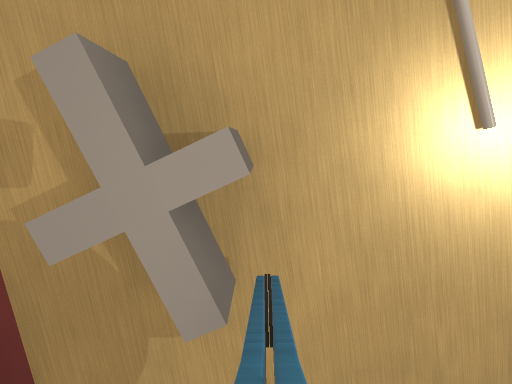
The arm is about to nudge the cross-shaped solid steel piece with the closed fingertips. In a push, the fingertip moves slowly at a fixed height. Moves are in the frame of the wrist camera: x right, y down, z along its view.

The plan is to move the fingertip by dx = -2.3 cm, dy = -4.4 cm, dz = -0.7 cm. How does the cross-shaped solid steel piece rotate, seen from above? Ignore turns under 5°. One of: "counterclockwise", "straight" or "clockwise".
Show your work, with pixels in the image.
The push goes from (267, 284) to (200, 160).
In the image, it goes mostly up.
The center of mass is at (153, 190). Projected to the push's height, it's at (147, 193).
The push's line passes right of the center of mass.
Pushing up, right of the center of mass, turns it counterclockwise.
Answer: counterclockwise

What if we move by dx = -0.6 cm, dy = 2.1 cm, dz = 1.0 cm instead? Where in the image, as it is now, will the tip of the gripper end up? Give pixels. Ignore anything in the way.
(251, 332)

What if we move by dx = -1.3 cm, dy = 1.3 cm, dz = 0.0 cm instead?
(231, 322)

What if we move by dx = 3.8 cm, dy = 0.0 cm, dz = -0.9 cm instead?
(383, 292)

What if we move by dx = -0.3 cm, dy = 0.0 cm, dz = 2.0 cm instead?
(259, 270)
